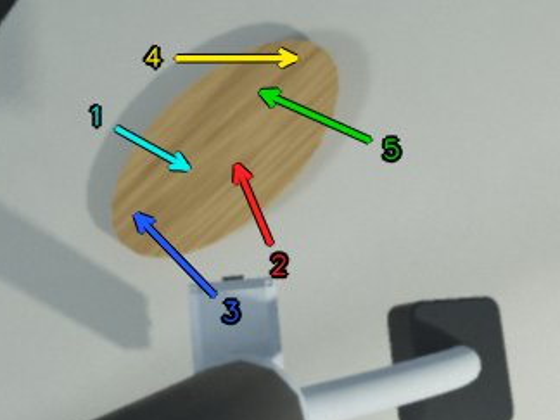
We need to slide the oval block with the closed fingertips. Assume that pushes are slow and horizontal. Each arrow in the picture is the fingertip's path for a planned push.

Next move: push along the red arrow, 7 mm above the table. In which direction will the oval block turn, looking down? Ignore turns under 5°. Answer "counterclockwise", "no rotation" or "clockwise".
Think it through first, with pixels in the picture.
The push goes from [270, 243] to [237, 166].
In the picture, it goes mostly up.
The center of mass is at [227, 147].
The push's line passes through the center of mass.
Pushing up, through the center of mass, slides it with almost no turn.
Answer: no rotation
